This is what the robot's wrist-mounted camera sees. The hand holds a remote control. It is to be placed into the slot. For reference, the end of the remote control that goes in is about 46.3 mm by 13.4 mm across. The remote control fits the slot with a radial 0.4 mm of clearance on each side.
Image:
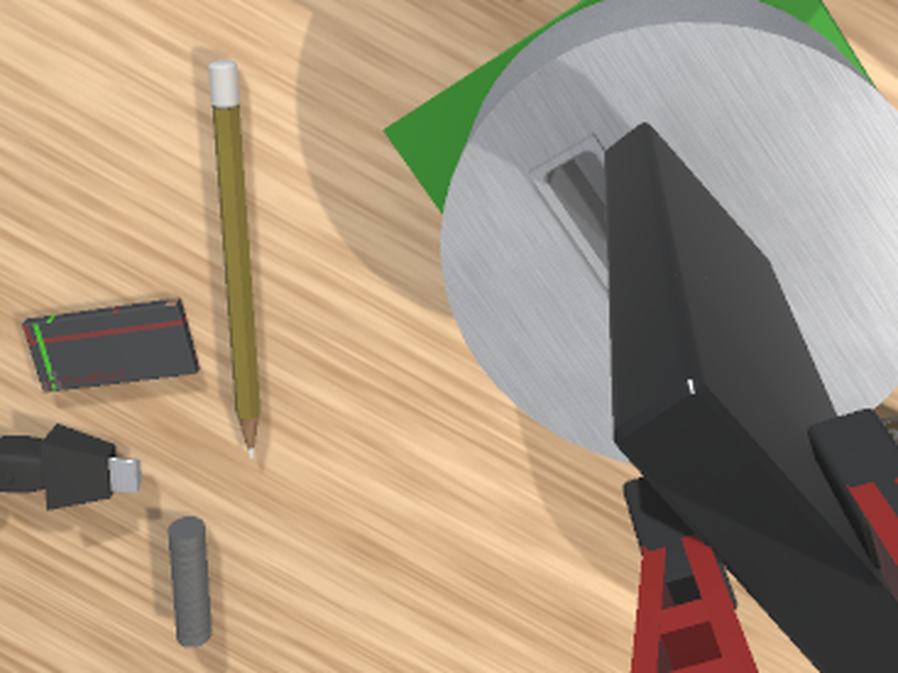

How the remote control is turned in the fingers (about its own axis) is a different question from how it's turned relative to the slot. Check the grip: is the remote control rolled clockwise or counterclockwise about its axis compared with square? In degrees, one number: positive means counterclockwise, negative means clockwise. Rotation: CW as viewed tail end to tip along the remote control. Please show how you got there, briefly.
Across its tip, its midline runs from (667,222) to (706,194)
Square in the fingers, that would run from (663,215) to (710,201)
So it's rolled about 21° counterclockwise
So: 21
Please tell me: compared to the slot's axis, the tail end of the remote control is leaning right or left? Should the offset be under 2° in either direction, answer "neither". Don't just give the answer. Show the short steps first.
Tip at (686,208)
50 mm back along its center line: (709,295)
If it were straight, that would be at (707,309)
The difference has a component of 4.0 px right
At about 5.49 px/mm, that's 4.0 / 5.49 = 0.7 mm
Its tail end leans asin(0.7 / 50) = 1° that way, so its tip points left
So: neither
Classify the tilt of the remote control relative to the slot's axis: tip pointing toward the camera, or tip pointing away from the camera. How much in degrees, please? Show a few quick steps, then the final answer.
If it were straight, the remote control would be seen about 23° from end-on
It's seen about 20° from end-on
Its tail end leans 23 - 20 = 3° toward the camera, so its tip points away from the camera
So: away, 3°
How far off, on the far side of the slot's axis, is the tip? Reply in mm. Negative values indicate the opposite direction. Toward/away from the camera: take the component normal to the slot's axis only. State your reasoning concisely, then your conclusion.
Tip at (686,208), slot at (616,237)
Gap along the axis ≈ 11.3 mm
Pushed straight in, it lands at (683,190)
Its miss has a component of 41.7 px toward the camera
Scale that way ≈ 3.7 px/mm
Offset = 41.7 / 3.7 = 11.3 mm
So: -11.3
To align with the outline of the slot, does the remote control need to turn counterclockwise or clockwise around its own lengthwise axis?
clockwise
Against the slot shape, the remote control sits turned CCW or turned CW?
CCW
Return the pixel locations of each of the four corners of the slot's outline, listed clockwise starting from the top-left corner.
(542,177), (590,149), (690,298), (642,322)
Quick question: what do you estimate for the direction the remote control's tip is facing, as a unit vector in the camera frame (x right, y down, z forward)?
[0.19, -0.23, 0.95]
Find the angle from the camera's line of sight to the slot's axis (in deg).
24°
